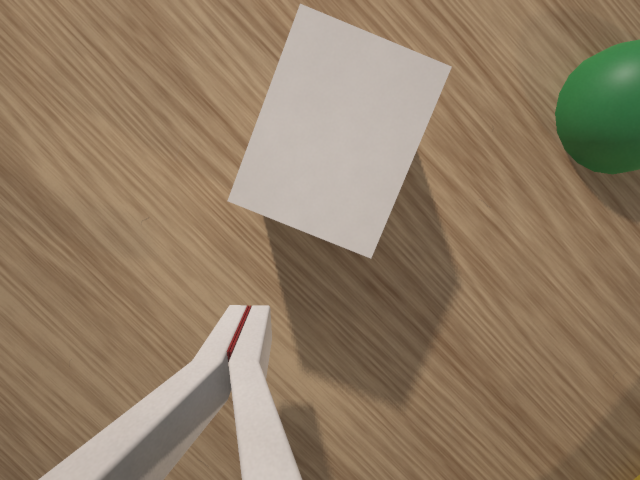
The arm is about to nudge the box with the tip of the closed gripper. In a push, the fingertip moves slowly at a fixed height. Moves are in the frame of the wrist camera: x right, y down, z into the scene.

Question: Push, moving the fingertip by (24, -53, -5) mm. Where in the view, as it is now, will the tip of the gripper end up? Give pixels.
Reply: (314, 182)

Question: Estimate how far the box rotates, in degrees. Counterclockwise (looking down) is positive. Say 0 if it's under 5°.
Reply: 0

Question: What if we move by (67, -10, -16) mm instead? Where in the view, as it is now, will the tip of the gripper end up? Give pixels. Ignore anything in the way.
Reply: (443, 304)
